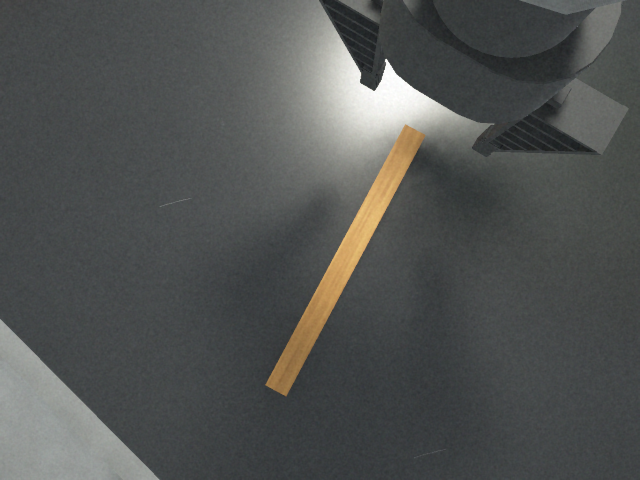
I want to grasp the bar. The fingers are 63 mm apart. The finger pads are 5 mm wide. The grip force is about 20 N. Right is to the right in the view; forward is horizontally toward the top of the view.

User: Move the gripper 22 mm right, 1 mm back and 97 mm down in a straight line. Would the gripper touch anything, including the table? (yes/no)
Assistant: no
